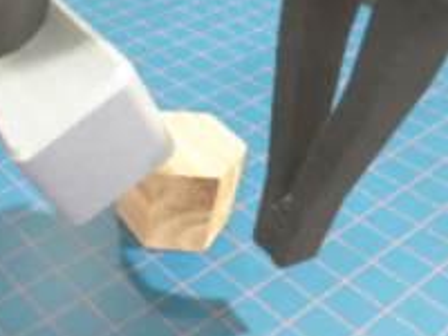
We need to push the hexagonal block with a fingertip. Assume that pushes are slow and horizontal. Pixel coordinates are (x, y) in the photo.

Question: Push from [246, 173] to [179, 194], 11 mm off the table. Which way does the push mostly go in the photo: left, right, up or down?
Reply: left

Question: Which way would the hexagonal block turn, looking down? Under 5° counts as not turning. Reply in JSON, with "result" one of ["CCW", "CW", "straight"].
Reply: {"result": "straight"}
